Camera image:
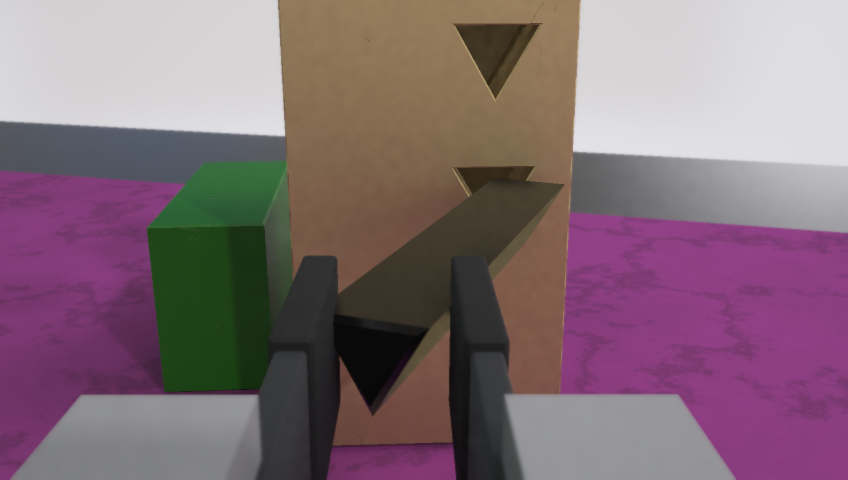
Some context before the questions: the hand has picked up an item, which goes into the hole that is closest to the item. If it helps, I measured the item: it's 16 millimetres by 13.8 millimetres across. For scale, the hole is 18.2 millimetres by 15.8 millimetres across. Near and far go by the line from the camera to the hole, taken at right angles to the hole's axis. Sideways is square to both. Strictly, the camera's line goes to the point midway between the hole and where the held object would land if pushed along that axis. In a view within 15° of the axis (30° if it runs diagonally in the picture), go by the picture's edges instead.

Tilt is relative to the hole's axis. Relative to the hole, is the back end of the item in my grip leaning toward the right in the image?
No

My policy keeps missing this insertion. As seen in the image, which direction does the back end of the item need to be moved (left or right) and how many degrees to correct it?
Right, 19 degrees

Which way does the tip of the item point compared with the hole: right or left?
Right

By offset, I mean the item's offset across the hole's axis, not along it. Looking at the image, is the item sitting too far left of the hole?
No

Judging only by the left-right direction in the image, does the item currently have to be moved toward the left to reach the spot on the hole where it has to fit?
Yes

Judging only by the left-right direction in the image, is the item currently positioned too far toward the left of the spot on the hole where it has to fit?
No

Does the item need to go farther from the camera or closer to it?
Closer to the camera, by 5 mm.

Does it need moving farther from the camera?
No.

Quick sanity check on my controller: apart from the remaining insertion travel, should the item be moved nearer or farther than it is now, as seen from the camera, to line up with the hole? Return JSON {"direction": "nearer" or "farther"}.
{"direction": "nearer"}

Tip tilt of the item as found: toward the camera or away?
As found, the tip is tilted 13° away from the camera.

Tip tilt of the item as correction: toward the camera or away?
As correction, the tip should be tilted 13° toward the camera.

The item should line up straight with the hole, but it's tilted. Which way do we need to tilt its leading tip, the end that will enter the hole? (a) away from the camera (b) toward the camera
b
